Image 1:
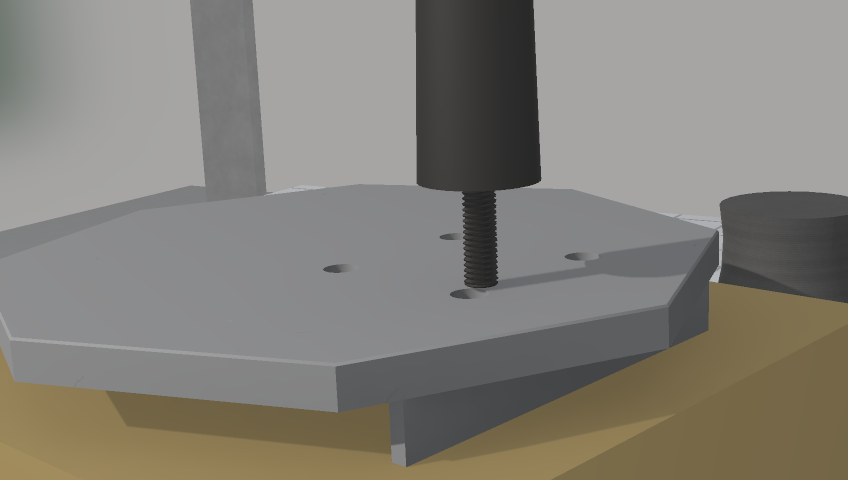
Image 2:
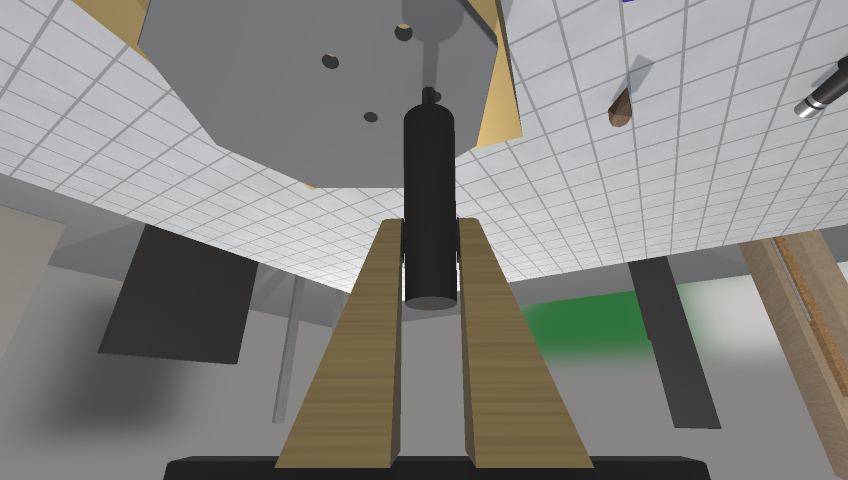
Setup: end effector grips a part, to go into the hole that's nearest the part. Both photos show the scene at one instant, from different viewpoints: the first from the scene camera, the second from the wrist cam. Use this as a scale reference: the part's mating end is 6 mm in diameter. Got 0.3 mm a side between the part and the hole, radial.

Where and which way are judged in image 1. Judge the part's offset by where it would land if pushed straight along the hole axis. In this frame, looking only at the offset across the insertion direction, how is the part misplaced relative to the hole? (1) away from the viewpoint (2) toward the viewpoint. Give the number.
1

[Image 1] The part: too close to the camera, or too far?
Too far

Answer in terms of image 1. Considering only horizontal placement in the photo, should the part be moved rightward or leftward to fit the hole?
It should be moved leftward.
